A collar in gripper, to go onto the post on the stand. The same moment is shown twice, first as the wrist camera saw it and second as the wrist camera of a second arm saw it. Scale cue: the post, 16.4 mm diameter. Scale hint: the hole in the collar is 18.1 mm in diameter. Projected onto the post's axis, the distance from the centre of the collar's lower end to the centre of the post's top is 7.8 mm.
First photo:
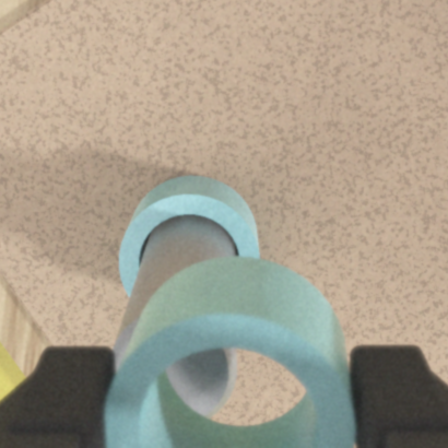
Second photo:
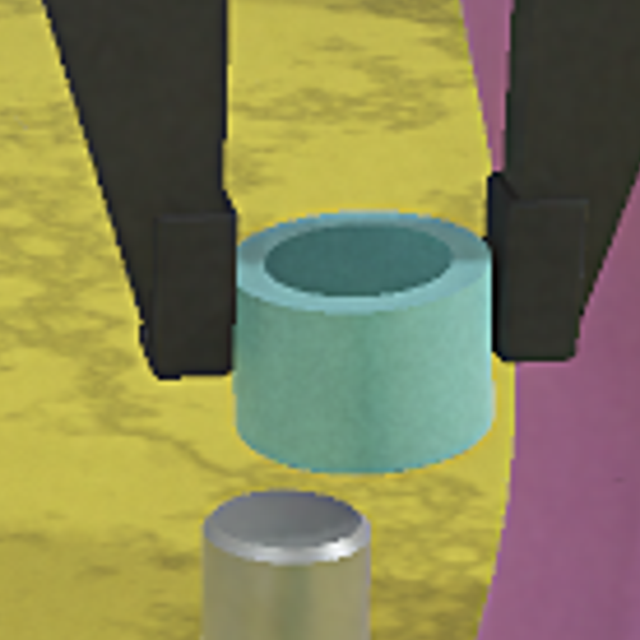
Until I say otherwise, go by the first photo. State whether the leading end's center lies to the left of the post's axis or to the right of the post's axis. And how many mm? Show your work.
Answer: Leading end at (239, 356), post at (172, 372)
Gap along the axis ≈ 7.8 mm
Pushed straight on, it lands at (238, 332)
Its miss has a component of 63.0 px to the right
Scale that way ≈ 7.88 px/mm
Offset = 63.0 / 7.88 = 8.0 mm
=> 8.0 mm right
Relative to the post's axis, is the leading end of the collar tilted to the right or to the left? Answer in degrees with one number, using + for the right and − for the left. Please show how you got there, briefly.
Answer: Leading end at (239, 356)
10 mm back along its center line: (233, 397)
If it were straight, that would be at (240, 393)
The difference has a component of 6.6 px to the left
At about 9.32 px/mm, that's 6.6 / 9.32 = 0.7 mm
Its tail end leans asin(0.7 / 10) = 4° that way, so its leading end points to the right
=> 4
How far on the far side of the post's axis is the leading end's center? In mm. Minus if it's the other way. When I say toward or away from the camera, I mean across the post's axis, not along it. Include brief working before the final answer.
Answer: The first photo: leading end at (239, 356), post at (172, 372)
The second photo: leading end at (363, 419), post at (287, 518)
Let g be the gap along the axis, d the offset away from the first photo's camera, and s the offset to the right in the first photo
s ≈ 8.0 mm
In the first photo it looks -2.9 mm out along the axis: 0.41 g + 0.91 d - 0.08 s = -2.9
In the second photo it looks 9.9 mm out along the axis: 0.92 g - 0.4 d + 0.05 s = 9.9
Solving: g = 7.7 mm, d = -6.0 mm
=> -6.0
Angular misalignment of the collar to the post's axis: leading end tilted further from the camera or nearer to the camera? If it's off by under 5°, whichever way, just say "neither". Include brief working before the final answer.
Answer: Leading end at (239, 356)
10 mm back along its center line: (233, 397)
If it were straight, that would be at (240, 393)
The difference has a component of 5.0 px further from the camera
At about 8.74 px/mm, that's 5.0 / 8.74 = 0.6 mm
Its tail end leans asin(0.6 / 10) = 3° that way, so its leading end points nearer to the camera
=> neither
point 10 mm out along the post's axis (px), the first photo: (167, 408)
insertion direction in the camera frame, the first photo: [-0.01, -0.18, 0.98]
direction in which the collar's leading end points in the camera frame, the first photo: [0.07, -0.23, 0.97]
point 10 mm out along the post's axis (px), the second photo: (289, 422)
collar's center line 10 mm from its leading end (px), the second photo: (360, 326)
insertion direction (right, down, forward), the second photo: [0.00, 0.93, 0.38]
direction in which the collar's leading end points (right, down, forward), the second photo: [0.07, 0.90, 0.43]
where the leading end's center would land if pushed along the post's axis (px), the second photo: (360, 492)
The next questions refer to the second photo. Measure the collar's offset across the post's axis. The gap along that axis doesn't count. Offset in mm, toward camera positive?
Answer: -7.1 mm
